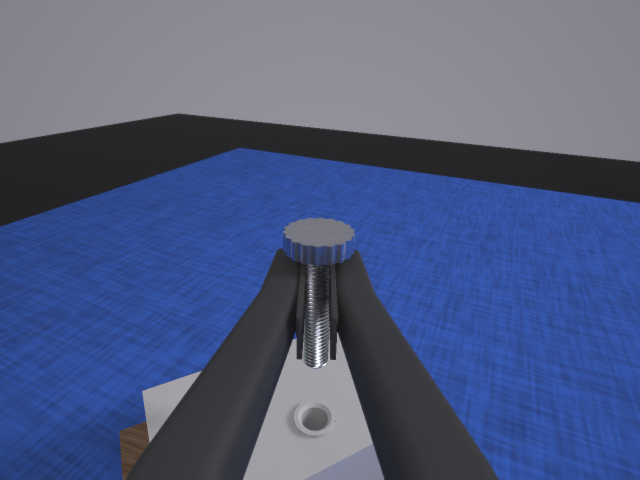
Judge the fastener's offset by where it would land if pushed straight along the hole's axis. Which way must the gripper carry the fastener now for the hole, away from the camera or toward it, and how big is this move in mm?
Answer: Away from the camera, 1 mm.
